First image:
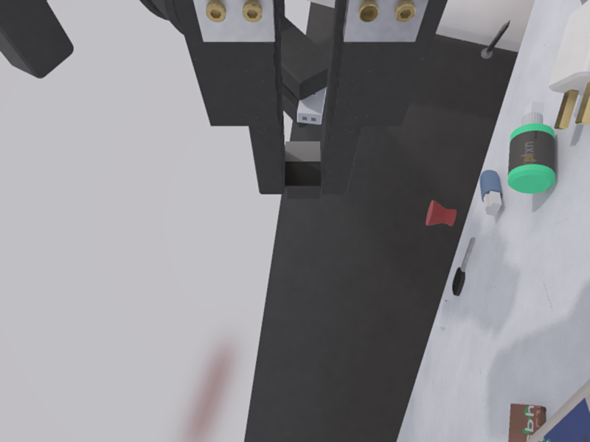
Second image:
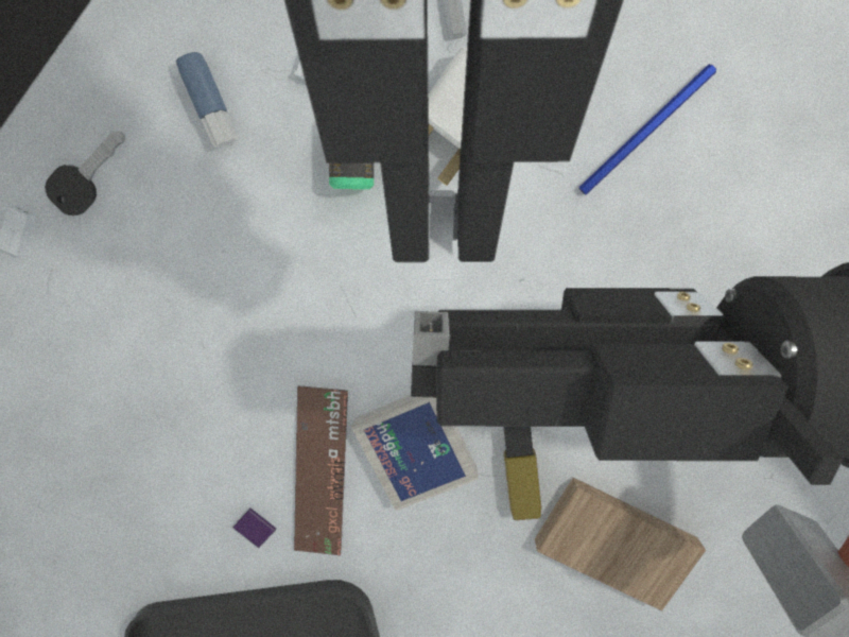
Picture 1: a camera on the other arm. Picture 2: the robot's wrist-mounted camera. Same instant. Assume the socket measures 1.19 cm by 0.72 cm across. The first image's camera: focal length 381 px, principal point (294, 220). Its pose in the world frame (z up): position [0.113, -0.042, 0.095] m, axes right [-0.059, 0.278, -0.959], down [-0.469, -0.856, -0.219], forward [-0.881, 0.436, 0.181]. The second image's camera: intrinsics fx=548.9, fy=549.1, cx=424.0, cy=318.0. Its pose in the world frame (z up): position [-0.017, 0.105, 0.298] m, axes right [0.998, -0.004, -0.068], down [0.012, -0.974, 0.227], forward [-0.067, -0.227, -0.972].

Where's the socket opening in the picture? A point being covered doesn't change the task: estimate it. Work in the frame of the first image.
(302, 147)
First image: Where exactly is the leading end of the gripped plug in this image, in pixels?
(309, 119)
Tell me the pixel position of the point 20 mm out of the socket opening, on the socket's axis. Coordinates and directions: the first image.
(302, 112)
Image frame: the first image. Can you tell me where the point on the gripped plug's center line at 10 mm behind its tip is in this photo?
(311, 103)
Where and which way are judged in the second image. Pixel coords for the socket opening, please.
(431, 322)
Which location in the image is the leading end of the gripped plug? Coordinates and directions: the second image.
(439, 275)
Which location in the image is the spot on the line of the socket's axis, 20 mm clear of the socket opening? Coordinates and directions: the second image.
(435, 263)
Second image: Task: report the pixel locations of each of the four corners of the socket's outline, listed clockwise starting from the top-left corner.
(420, 313), (442, 314), (443, 333), (419, 331)
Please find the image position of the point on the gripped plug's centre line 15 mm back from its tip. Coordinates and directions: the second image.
(441, 226)
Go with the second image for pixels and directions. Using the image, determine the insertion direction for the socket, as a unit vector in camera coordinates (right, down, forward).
[-0.05, 0.87, 0.49]
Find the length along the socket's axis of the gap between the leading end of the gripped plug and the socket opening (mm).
15
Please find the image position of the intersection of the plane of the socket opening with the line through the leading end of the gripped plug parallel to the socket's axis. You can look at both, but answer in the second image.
(436, 317)
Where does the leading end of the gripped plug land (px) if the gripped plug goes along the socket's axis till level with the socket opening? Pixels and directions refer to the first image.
(309, 145)
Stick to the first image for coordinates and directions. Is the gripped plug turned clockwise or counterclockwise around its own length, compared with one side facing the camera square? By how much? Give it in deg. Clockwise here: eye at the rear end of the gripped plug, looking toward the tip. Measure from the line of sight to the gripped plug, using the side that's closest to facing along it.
5° clockwise
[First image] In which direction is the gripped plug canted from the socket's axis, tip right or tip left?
Left
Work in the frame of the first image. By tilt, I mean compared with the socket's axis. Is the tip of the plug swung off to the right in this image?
No.
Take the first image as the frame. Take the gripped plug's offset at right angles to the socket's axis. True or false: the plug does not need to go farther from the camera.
False
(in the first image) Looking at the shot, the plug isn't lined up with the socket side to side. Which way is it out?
Right
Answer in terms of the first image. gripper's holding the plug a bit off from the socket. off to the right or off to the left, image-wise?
to the right
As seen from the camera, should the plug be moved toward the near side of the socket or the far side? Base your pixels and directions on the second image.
near
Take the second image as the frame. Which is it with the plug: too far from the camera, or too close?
Too far from the camera, 3 mm.
